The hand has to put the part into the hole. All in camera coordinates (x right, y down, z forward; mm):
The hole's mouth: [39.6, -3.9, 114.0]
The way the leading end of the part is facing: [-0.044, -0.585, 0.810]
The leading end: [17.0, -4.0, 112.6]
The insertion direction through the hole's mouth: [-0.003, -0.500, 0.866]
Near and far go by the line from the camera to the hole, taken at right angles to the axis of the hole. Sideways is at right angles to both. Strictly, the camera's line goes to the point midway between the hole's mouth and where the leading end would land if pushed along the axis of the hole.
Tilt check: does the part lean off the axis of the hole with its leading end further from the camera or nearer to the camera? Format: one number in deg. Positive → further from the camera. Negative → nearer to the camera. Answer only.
-6
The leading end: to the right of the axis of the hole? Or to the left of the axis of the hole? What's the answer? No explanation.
left
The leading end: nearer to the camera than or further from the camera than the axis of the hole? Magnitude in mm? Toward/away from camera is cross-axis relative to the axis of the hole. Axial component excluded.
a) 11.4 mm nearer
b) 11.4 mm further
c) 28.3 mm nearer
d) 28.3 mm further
a
